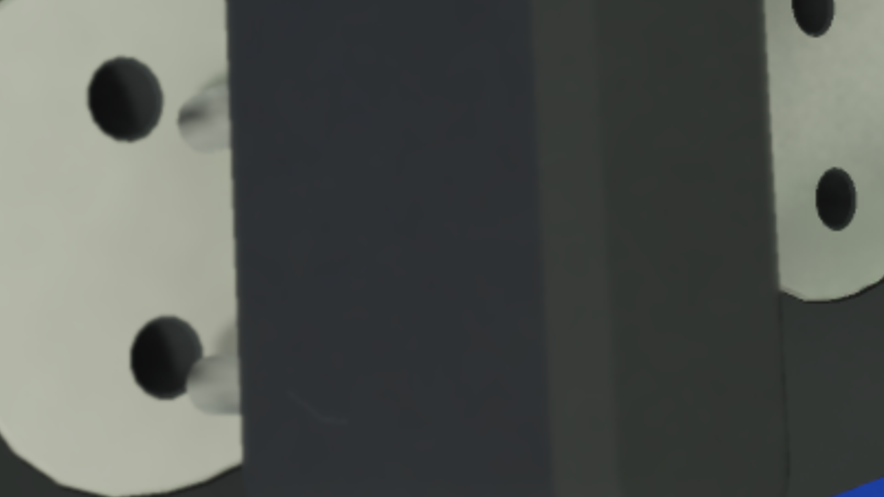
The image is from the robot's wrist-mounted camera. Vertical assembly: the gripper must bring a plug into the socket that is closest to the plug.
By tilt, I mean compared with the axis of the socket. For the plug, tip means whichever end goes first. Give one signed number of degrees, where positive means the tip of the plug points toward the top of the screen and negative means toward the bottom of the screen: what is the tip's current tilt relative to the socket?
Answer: -4.6
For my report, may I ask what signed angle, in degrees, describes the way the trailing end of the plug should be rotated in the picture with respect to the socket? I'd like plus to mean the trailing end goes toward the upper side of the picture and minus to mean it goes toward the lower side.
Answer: -4.6°
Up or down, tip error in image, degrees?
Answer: Down 4.6°
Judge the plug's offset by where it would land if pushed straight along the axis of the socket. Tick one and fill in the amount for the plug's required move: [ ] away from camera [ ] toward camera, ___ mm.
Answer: Toward camera, 3.4 mm
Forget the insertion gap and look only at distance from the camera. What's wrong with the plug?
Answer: Too far from the camera.
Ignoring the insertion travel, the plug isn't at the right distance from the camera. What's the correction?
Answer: Bring it closer to the camera.
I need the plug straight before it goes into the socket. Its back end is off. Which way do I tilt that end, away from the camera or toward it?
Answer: Away from the camera.
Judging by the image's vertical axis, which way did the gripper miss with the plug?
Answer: Down
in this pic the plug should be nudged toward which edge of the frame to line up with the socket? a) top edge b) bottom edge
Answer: a
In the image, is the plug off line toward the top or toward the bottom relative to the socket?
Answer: Toward the bottom
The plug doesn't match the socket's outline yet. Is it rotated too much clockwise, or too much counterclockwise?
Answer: It's rotated too much clockwise.
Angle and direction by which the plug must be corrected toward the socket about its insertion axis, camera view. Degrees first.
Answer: 10.3° counterclockwise
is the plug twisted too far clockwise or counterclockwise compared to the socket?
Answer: clockwise
